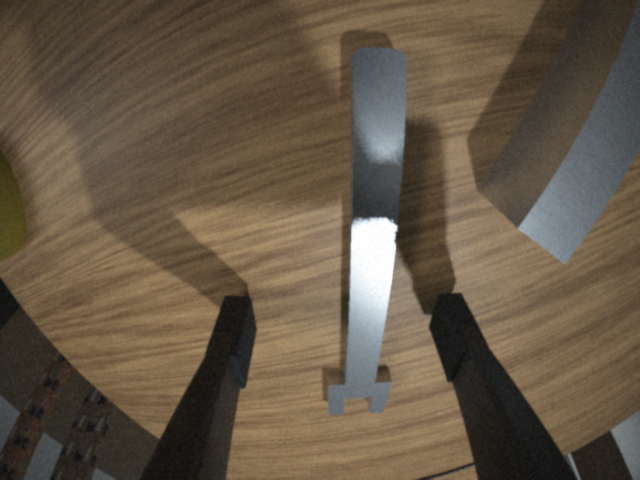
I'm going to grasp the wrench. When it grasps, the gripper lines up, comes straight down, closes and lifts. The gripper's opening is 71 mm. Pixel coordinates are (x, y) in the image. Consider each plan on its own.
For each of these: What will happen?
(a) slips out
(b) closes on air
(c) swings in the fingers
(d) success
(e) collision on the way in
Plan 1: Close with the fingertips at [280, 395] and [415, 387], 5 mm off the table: d
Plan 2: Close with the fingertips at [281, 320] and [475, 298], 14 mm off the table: b
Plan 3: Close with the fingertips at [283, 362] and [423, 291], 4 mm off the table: d
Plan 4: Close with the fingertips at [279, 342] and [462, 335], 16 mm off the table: b
